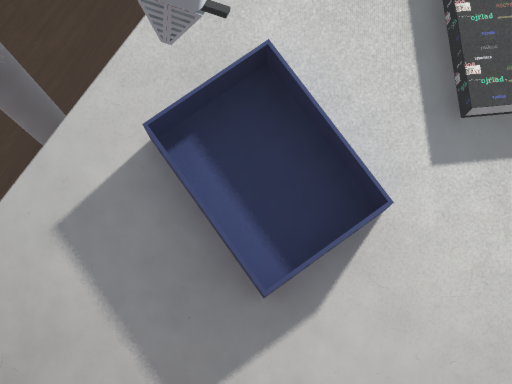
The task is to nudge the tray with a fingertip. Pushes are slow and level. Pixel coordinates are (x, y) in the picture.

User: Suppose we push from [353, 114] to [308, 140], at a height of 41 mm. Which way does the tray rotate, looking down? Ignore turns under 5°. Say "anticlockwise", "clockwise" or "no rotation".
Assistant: no rotation
